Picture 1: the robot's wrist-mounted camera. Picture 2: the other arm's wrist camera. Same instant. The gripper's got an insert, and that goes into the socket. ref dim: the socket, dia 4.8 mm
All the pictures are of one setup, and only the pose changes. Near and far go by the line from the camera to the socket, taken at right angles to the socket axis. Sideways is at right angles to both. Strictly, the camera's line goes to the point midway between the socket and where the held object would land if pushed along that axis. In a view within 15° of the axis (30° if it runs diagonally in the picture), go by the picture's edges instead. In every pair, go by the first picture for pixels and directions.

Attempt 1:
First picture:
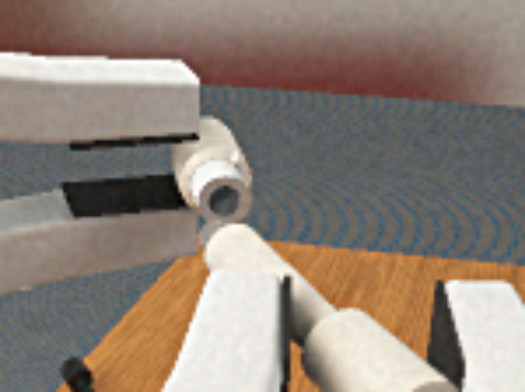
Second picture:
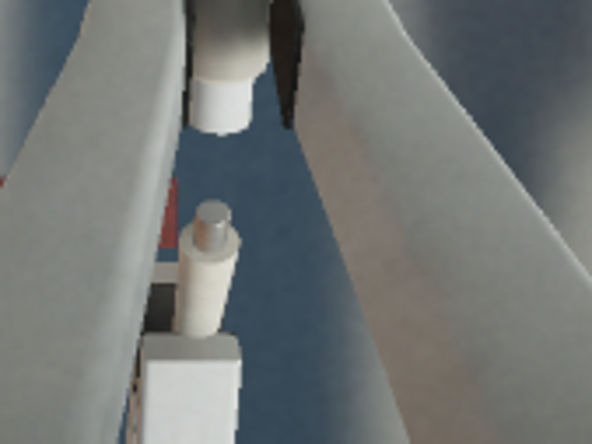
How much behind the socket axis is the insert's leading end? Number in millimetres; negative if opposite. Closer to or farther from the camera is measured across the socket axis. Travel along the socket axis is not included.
-1
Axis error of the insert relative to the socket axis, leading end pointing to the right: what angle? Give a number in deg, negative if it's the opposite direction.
-15
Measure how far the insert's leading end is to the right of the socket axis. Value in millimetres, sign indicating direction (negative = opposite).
-3

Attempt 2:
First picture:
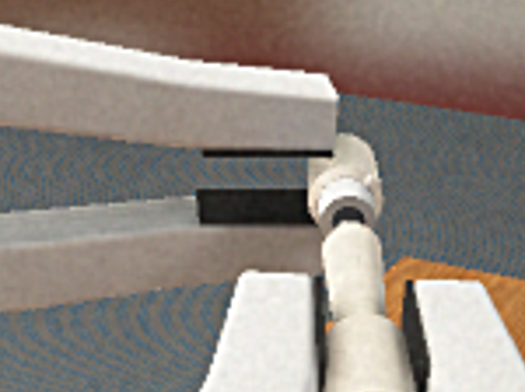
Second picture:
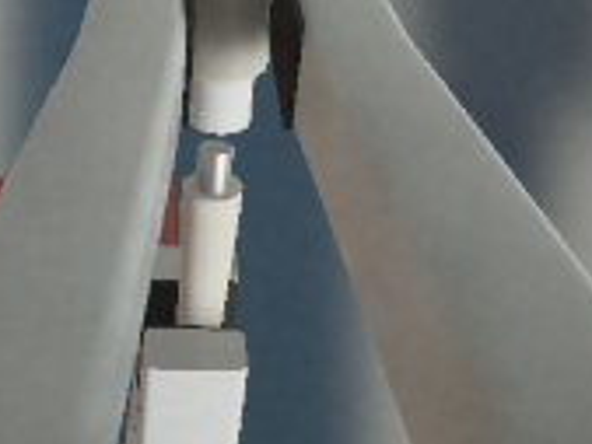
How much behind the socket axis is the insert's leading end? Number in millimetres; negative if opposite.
0
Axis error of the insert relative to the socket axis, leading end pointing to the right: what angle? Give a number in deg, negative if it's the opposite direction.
0
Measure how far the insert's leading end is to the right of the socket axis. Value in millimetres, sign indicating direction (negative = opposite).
0

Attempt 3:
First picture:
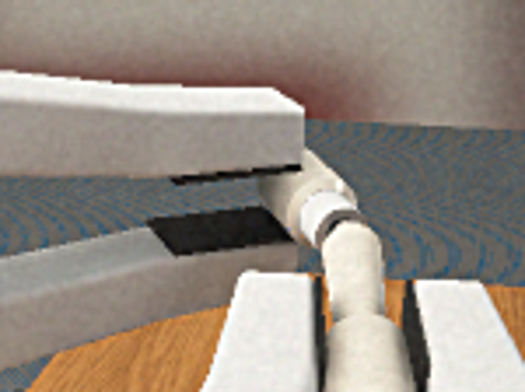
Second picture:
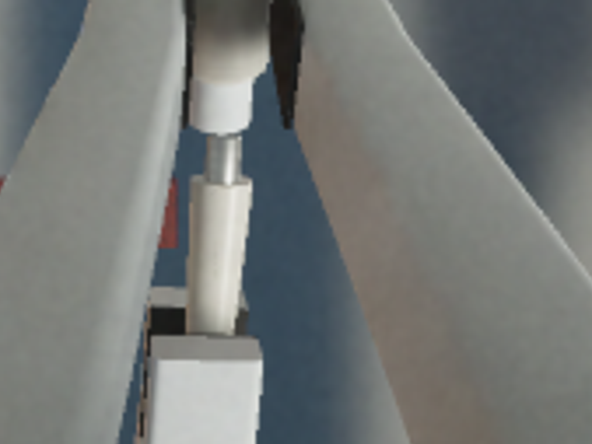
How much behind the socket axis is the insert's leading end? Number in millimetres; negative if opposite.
-1
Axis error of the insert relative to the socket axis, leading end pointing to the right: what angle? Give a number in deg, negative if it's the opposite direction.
+14
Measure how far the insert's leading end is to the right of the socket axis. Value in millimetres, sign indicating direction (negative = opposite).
+1

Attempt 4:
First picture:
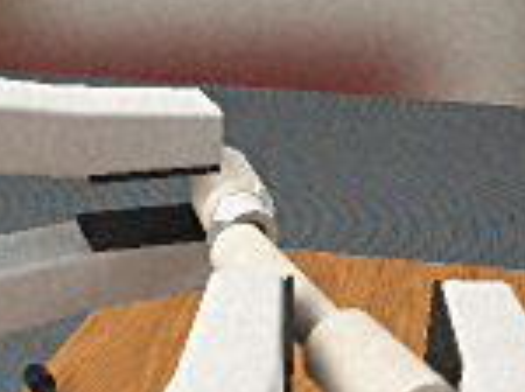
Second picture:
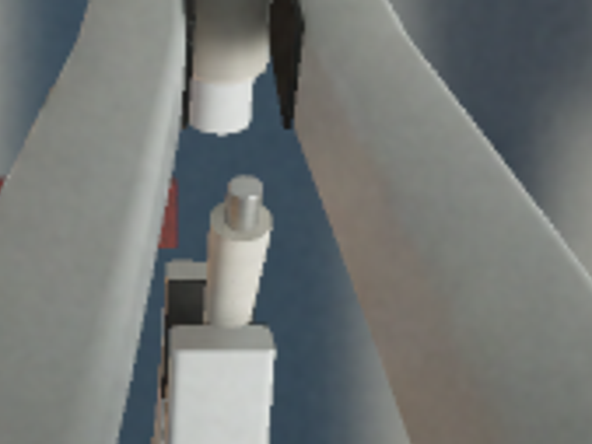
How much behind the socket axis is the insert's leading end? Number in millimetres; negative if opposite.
-6
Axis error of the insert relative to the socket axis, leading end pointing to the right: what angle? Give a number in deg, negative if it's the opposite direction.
-10
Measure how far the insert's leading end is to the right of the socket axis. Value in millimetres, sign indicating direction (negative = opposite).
-4

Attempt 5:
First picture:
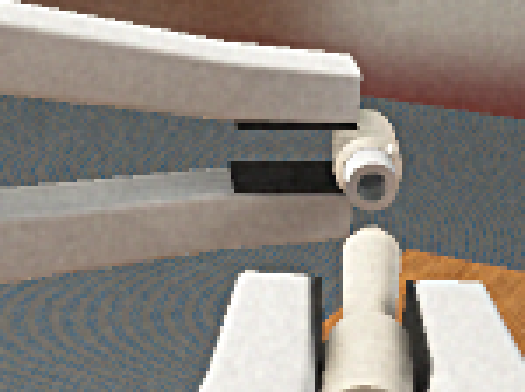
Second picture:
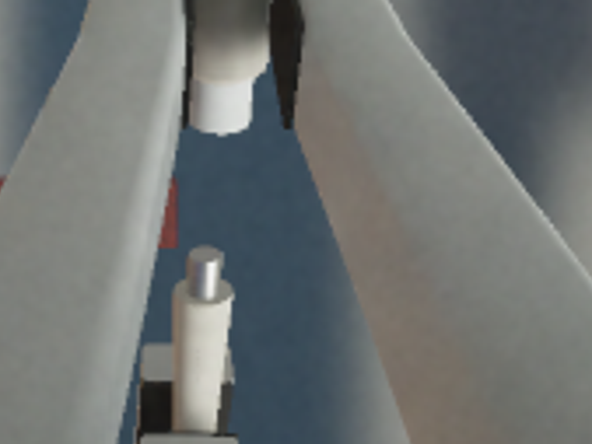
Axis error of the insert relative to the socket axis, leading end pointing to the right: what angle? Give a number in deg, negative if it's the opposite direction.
+4
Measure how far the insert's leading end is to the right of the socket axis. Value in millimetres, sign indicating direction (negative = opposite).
-1

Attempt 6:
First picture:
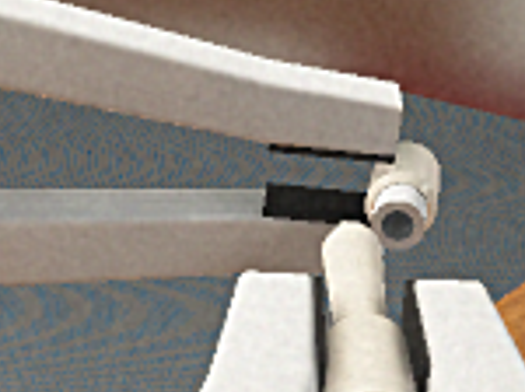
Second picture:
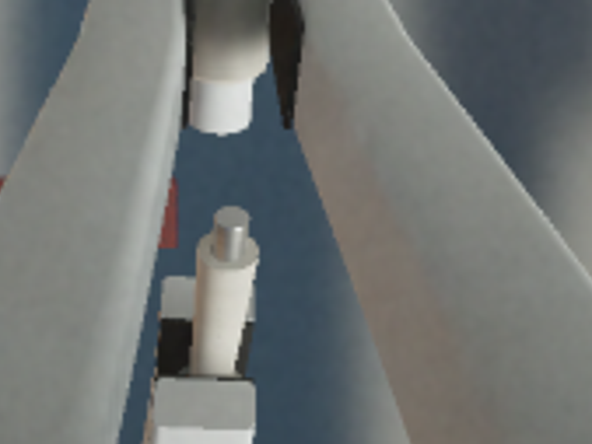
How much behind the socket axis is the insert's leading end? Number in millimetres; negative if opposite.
-2
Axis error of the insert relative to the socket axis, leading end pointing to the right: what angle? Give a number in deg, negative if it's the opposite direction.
-9
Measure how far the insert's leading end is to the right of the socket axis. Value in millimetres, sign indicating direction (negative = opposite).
-6
